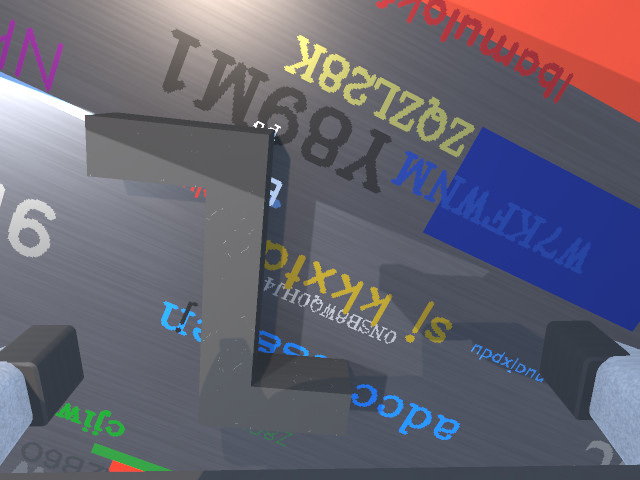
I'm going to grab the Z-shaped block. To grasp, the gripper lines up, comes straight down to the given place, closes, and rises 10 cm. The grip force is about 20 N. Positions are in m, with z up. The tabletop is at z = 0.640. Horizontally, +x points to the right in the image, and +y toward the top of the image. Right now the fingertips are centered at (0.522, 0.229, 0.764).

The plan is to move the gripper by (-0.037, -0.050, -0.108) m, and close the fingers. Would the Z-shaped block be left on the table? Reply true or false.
false

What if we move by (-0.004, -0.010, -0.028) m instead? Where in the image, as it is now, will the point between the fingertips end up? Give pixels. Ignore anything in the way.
(296, 328)

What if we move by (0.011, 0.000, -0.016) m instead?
(358, 315)

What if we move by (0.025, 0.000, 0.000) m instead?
(431, 349)

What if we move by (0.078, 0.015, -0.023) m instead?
(625, 247)

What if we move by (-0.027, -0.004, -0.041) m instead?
(222, 291)

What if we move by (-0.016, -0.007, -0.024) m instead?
(253, 326)
